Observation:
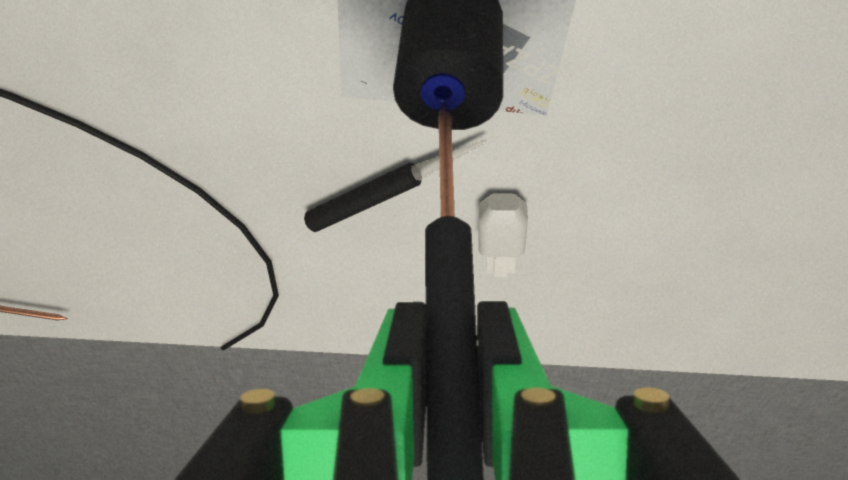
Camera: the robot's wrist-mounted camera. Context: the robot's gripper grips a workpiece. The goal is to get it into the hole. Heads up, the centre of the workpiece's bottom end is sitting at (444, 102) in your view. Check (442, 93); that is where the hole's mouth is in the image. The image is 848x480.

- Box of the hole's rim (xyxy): [434, 86, 451, 100]
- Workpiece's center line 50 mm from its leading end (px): (449, 279)
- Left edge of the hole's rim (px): (434, 93)
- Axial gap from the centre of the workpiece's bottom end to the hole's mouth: 3 mm
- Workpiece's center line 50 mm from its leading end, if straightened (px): (432, 260)
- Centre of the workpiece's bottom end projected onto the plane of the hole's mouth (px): (445, 94)
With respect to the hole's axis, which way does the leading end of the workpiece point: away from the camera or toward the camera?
Toward
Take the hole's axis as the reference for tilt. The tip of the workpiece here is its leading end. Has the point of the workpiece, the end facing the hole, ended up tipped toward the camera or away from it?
Toward the camera
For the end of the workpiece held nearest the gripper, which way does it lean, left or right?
right
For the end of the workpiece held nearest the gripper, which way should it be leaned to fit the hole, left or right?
left
